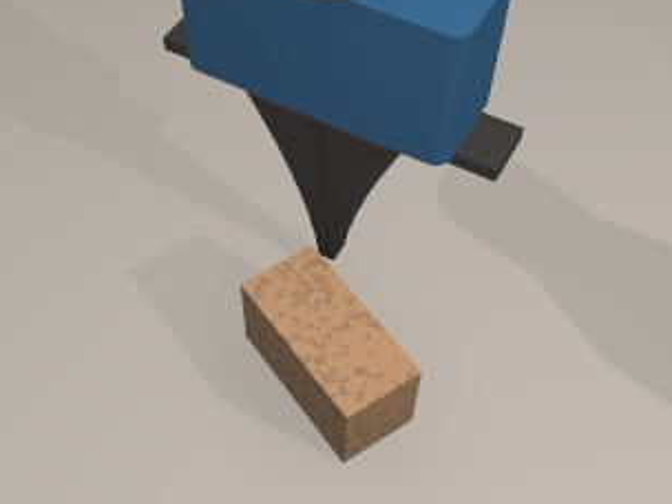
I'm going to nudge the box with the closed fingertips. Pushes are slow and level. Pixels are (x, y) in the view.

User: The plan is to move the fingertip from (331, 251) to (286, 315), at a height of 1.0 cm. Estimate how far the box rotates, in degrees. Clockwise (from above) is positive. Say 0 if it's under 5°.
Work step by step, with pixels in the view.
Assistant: In the view, it goes mostly down.
The center of mass is at (327, 352). Projected to the push's height, it's at (327, 363).
The push's line passes left of the center of mass.
Pushing down, left of the center of mass, turns it counterclockwise.
Answer: -23
